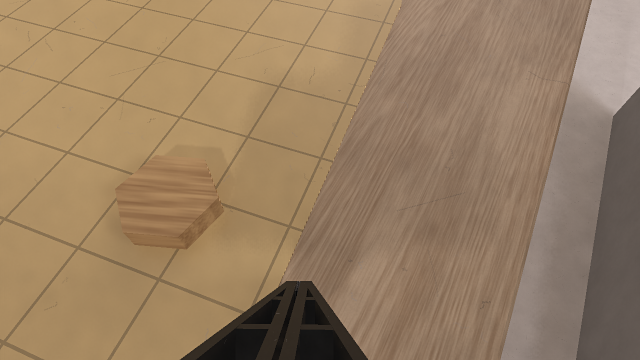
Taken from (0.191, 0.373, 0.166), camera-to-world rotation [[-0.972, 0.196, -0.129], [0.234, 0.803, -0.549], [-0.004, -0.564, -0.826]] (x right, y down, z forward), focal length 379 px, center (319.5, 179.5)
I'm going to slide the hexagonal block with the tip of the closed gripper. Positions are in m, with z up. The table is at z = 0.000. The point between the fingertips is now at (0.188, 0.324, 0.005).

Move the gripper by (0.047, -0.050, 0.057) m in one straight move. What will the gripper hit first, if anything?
Nothing

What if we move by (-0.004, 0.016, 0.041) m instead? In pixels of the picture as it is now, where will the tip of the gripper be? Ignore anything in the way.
(316, 307)
